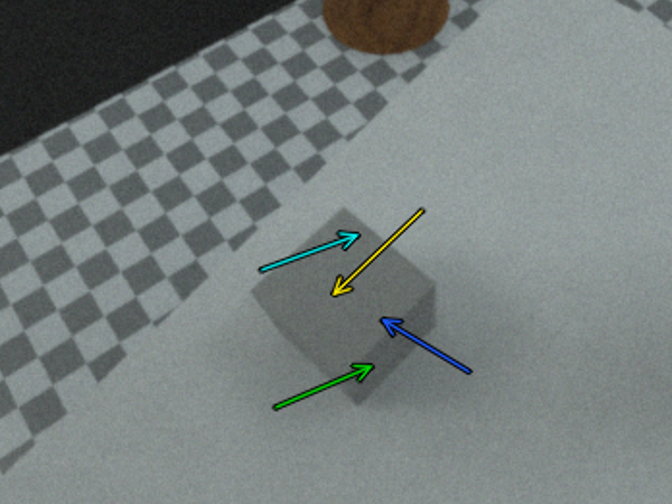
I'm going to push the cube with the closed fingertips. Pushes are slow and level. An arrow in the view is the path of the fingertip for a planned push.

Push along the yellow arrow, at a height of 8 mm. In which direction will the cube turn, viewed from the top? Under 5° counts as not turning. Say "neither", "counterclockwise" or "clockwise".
counterclockwise
